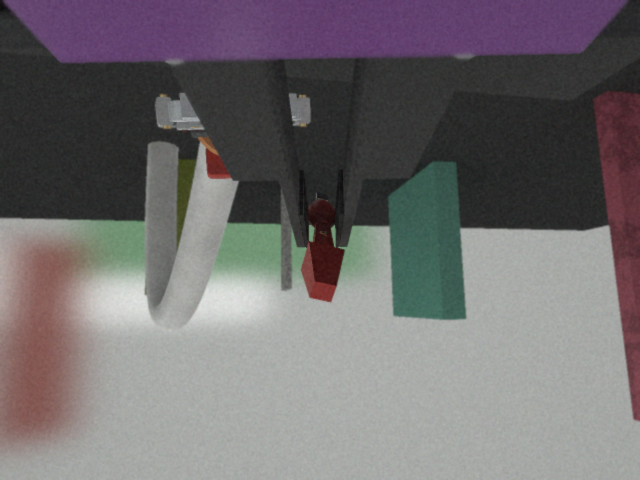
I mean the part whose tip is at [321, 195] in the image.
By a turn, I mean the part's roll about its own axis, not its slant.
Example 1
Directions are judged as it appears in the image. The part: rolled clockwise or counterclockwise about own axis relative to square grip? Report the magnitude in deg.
clockwise, 16.0°

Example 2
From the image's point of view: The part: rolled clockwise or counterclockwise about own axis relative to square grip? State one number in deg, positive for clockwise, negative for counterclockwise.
16.0

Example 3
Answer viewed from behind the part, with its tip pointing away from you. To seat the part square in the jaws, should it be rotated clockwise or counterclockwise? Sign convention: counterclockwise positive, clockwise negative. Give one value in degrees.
16.0

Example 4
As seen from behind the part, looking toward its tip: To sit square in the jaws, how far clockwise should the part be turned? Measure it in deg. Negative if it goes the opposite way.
-16.0
